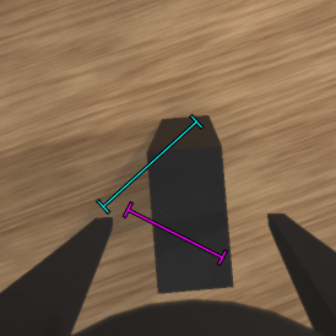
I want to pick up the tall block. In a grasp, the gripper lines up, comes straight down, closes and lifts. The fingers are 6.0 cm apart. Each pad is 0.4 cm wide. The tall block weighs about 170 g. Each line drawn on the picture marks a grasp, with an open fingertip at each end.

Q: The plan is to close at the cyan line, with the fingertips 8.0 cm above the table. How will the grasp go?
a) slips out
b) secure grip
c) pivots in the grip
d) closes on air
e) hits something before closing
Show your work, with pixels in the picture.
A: Open fingertips: (103, 206) and (196, 121)
Way in: clear.
The fingers overlap it by 2.2 cm from their tips.
They meet a corner or a slope.
That's too steep for friction to hold.
Answer: a
